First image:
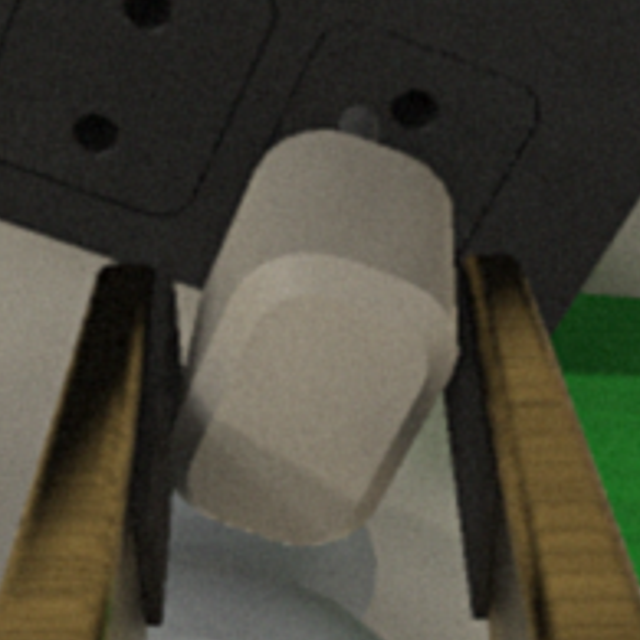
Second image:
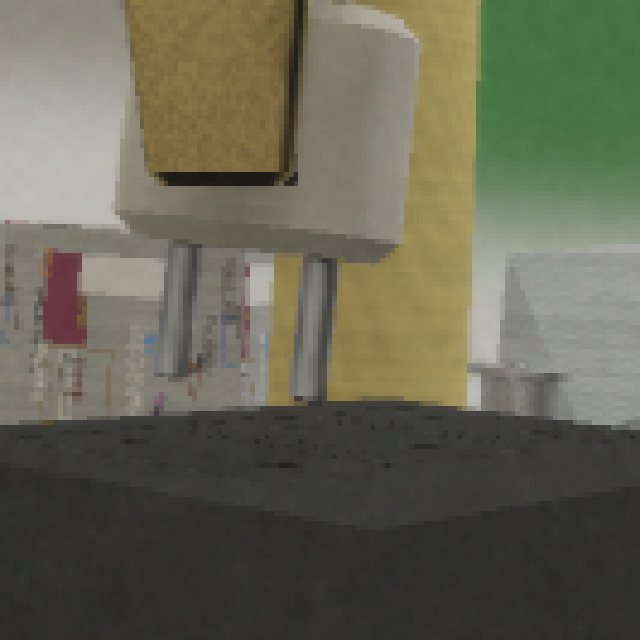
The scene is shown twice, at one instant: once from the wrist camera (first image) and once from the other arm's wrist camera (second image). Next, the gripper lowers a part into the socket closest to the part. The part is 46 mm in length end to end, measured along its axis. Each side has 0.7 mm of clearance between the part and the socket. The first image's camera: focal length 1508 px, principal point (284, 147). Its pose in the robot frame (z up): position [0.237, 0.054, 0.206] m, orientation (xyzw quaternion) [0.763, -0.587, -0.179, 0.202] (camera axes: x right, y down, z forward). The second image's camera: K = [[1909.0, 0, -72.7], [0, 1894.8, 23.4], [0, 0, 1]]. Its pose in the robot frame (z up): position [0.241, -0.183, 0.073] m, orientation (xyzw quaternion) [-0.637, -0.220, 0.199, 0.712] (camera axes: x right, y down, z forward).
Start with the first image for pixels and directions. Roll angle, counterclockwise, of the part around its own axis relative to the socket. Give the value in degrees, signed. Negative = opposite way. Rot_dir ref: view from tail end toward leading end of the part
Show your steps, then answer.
Across its leading end, its midline runs from (313, 178) to (345, 190)
Matched to the socket, that would run from (313, 177) to (345, 190)
So it's rolled about 2° counterclockwise
=> 2

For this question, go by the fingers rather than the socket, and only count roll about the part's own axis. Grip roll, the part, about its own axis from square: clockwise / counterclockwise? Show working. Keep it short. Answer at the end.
Across its leading end, its midline runs from (313, 178) to (345, 190)
Square in the fingers, that would run from (312, 184) to (346, 184)
So it's rolled about 23° clockwise
=> clockwise

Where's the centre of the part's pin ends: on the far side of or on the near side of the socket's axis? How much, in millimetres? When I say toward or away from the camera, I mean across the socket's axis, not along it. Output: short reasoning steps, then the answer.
The first image: leading end at (329, 184), socket at (381, 171)
The second image: leading end at (236, 389), socket at (203, 451)
Let g be the gap along the axis, d the offset away from the first image's camera, and s the offset to the right in the first image
s ≈ -6.5 mm
In the first image it looks 1.3 mm out along the axis: 0.53 g + 0.85 d + 0.03 s = 1.3
In the second image it looks 7.6 mm out along the axis: 0.99 g + 0.02 d - 0.12 s = 7.6
Solving: g = 6.9 mm, d = -2.6 mm
=> near side, 2.6 mm

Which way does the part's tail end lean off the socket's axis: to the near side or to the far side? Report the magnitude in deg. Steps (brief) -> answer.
Leading end at (329, 184)
30 mm back along its center line: (314, 325)
If it were straight, that would be at (326, 339)
The difference has a component of 13.2 px to the near side
At about 7.6 px/mm, that's 13.2 / 7.6 = 1.7 mm
Its tail end leans asin(1.7 / 30) = 3° that way, so its leading end points to the far side
=> near side, 3 deg

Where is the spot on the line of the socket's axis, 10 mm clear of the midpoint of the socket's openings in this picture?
(383, 215)

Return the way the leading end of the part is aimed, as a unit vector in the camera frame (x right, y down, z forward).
[0.08, -0.47, 0.88]

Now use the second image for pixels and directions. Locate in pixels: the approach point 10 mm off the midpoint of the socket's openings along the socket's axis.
(207, 365)

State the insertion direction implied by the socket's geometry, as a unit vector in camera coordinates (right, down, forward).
[-0.06, 0.99, -0.09]

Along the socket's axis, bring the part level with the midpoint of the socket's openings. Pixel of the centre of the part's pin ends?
(234, 448)

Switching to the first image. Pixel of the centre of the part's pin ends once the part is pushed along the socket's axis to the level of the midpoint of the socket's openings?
(329, 154)

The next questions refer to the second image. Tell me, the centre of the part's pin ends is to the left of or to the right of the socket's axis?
right

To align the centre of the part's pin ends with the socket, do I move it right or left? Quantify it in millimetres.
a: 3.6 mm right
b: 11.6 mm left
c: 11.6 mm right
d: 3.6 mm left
d
